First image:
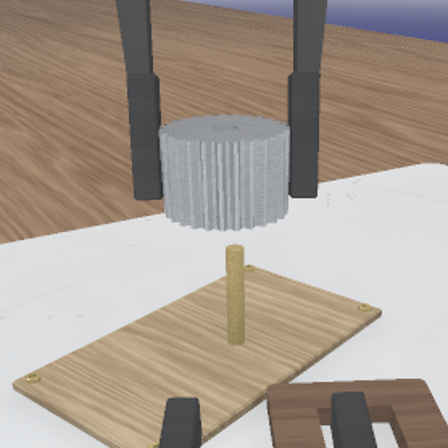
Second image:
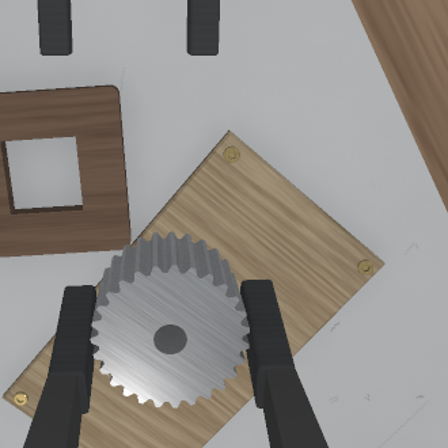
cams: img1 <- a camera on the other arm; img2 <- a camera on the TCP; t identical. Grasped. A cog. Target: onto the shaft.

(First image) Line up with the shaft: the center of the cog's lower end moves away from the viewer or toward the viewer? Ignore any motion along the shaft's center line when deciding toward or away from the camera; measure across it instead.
Away
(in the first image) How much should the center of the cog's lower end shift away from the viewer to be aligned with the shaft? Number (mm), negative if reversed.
43.5
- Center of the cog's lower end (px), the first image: [226, 210]
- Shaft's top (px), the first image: [234, 247]
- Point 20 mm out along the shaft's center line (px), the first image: [234, 194]
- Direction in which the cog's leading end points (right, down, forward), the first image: [0.01, 0.86, 0.52]
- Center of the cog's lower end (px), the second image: [168, 297]
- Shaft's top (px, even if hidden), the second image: [162, 388]
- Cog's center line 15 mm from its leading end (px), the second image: [169, 323]
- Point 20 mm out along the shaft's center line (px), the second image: [162, 423]
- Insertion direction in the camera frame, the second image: [0.01, -0.33, 0.94]
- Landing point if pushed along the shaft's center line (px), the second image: [167, 259]
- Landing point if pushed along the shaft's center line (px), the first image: [228, 302]
